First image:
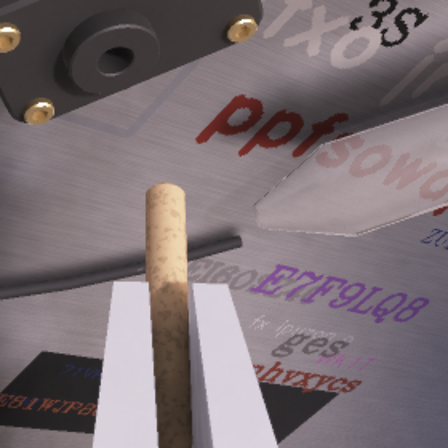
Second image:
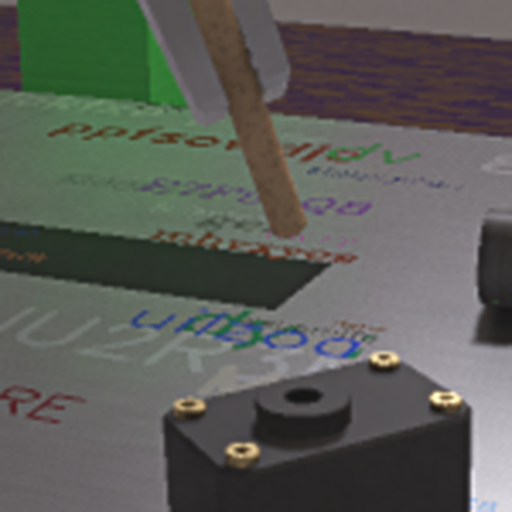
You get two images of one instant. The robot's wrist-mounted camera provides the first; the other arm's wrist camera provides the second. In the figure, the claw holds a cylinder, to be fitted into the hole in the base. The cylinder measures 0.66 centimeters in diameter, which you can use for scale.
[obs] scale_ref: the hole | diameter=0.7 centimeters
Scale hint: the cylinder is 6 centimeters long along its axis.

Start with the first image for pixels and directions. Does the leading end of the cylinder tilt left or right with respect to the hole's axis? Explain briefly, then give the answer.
Leading end at (164, 190)
30 mm back along its center line: (168, 355)
If it were straight, that would be at (230, 341)
The difference has a component of 62.5 px left
At about 6.63 px/mm, that's 62.5 / 6.63 = 9.4 mm
Its tail end leans asin(9.4 / 30) = 18° that way, so its leading end points right
Answer: right

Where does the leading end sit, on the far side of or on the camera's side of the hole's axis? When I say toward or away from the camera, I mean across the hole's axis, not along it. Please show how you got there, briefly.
The first image: leading end at (164, 190), hole at (115, 61)
The second image: leading end at (291, 232), hole at (303, 395)
Let g be the gap along the axis, d the offset away from the first image's camera, and s the offset to the right in the first image
s ≈ -1.0 mm
In the first image it looks 23.1 mm out along the axis: 0.75 g + 0.66 d = 23.1
In the second image it looks 29.0 mm out along the axis: 0.91 g - 0.36 d + 0.2 s = 29.0
Solving: g = 31.7 mm, d = -1.0 mm
Answer: camera's side

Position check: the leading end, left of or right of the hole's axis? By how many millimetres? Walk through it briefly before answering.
Leading end at (164, 190), hole at (115, 61)
Gap along the axis ≈ 31.7 mm
Pushed straight in, it lands at (109, 60)
Its miss has a component of 5.6 px left
Scale that way ≈ 5.38 px/mm
Offset = 5.6 / 5.38 = 1.0 mm
Answer: left, 1.0 mm

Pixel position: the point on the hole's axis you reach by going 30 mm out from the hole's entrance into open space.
(168, 183)

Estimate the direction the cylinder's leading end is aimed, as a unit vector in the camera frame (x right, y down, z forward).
[0.02, -0.76, 0.65]

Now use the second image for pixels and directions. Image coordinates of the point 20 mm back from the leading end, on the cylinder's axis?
(256, 133)

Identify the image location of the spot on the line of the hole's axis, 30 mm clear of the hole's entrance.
(299, 241)

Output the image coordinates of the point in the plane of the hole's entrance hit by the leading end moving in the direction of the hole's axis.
(295, 395)

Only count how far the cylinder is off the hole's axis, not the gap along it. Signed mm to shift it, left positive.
-1.4 mm
